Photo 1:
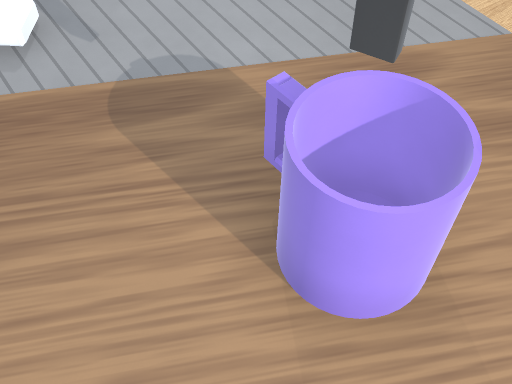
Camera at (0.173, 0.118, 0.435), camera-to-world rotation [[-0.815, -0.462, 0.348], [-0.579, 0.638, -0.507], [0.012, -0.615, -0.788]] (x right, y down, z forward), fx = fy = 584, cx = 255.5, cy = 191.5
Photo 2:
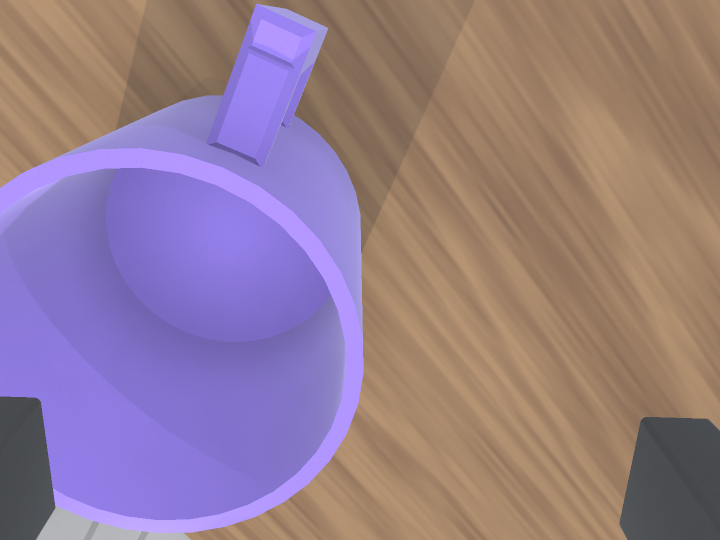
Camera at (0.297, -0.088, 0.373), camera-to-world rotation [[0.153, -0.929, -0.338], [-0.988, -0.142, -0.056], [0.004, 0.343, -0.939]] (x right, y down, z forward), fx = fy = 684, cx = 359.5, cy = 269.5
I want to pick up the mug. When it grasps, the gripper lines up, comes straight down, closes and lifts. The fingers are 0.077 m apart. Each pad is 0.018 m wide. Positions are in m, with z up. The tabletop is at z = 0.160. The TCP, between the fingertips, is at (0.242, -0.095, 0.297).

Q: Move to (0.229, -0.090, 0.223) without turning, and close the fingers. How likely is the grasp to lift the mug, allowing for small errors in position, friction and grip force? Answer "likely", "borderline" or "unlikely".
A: likely
